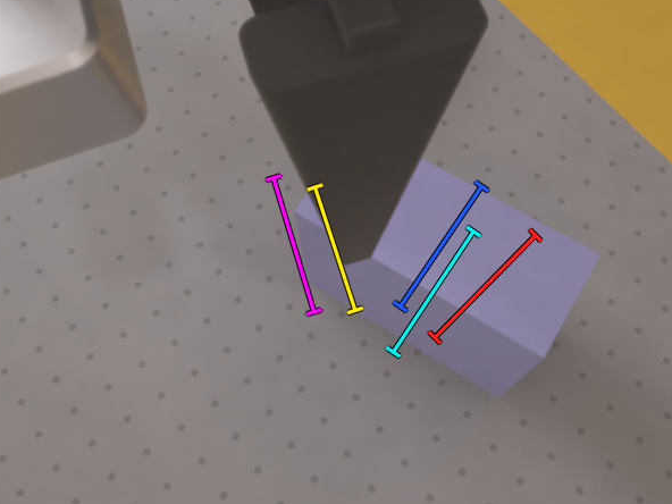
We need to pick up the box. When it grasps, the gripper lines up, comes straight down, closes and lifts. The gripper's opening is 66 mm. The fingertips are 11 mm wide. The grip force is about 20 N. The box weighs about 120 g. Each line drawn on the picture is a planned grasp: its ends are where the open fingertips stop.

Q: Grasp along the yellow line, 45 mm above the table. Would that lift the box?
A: No.
